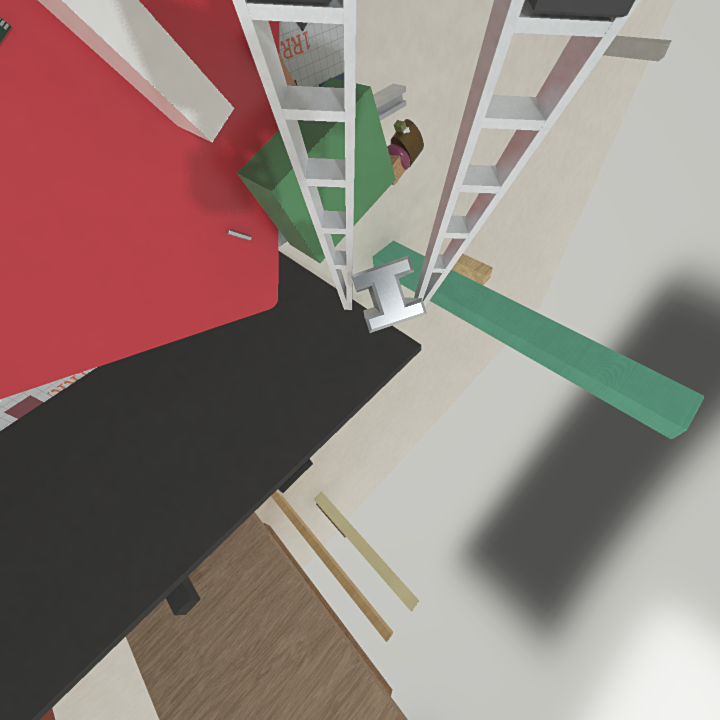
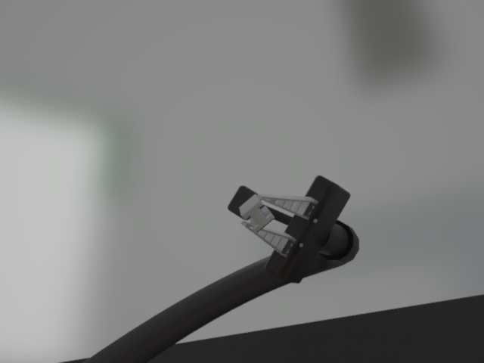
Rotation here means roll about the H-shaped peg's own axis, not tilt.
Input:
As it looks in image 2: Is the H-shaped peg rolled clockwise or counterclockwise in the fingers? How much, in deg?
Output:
20.3° clockwise
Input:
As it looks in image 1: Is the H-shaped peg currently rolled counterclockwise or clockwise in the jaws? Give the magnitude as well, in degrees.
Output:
20.3° counterclockwise
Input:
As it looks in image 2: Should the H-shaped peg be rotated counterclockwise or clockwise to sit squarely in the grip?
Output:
counterclockwise
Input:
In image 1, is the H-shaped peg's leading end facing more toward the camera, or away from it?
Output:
away
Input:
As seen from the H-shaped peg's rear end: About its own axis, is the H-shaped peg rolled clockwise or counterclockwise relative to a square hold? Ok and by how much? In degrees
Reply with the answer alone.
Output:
20.3° counterclockwise
